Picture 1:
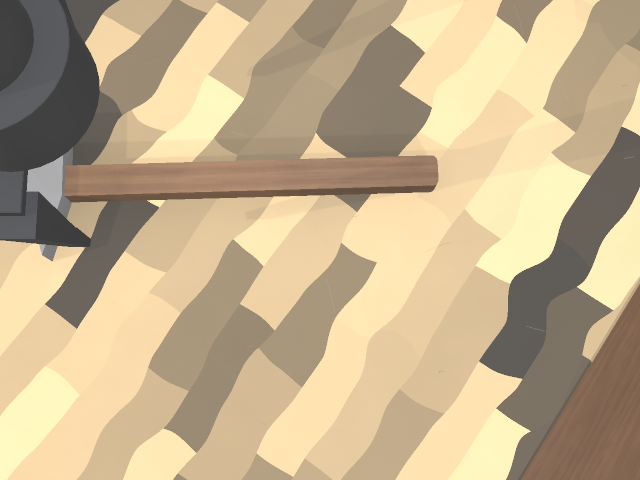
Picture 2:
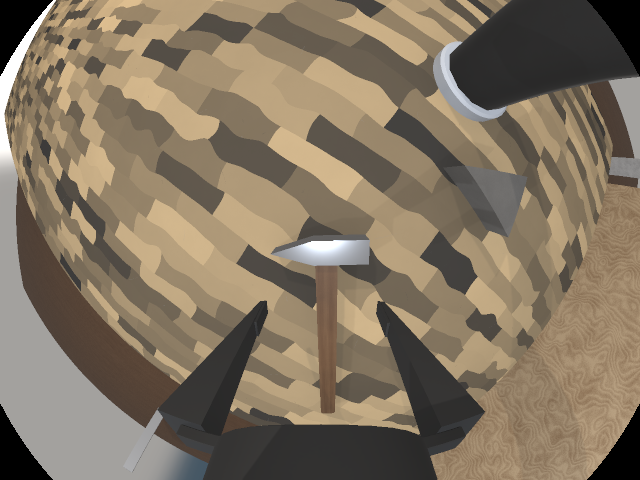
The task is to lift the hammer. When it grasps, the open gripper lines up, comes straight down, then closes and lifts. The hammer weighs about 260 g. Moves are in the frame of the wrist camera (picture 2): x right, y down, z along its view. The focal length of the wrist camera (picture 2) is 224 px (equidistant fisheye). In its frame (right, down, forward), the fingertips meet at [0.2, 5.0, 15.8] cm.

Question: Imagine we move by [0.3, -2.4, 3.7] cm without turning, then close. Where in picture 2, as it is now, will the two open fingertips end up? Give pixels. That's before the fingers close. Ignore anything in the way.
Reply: [279, 269] and [371, 269]

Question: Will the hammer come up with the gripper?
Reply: Yes.

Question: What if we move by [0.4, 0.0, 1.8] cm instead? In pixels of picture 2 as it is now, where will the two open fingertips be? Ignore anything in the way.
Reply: [277, 300] and [376, 300]

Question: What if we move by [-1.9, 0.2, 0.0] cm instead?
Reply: [243, 308] and [350, 311]
